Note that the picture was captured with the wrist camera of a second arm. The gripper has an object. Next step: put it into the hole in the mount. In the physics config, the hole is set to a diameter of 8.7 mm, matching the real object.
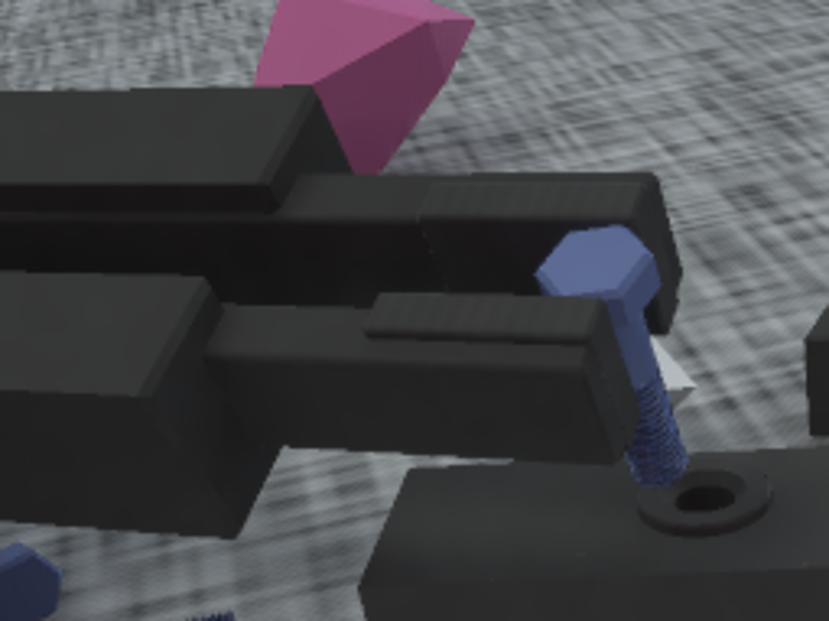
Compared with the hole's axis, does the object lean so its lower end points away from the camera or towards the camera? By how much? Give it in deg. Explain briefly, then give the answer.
If it were straight, the object would be seen about 61° from end-on
It's seen about 43° from end-on
Its back end leans 61 - 43 = 18° towards the camera, so its lower end points away from the camera
So: away, 18°
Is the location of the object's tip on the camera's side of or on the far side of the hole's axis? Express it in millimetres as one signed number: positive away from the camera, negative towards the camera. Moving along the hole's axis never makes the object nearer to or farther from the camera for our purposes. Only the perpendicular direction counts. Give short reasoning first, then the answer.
Lower end at (659, 467), hole at (703, 490)
Gap along the axis ≈ 7.5 mm
Pushed straight in, it lands at (665, 515)
Its miss has a component of 20.3 px towards the camera
Scale that way ≈ 3.6 px/mm
Offset = 20.3 / 3.6 = 5.6 mm
So: -5.6
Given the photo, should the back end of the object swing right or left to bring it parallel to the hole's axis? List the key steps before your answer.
Lower end at (659, 467)
30 mm back along its center line: (607, 307)
If it were straight, that would be at (634, 258)
The difference has a component of 31.1 px left
At about 8.11 px/mm, that's 31.1 / 8.11 = 3.8 mm
Its back end leans asin(3.8 / 30) = 7° that way, so its lower end points right
So: right
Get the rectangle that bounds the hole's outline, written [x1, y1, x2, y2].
[673, 475, 734, 506]
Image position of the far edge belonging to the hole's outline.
(701, 475)
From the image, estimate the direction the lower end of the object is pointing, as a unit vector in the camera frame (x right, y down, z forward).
[0.21, 0.57, 0.79]
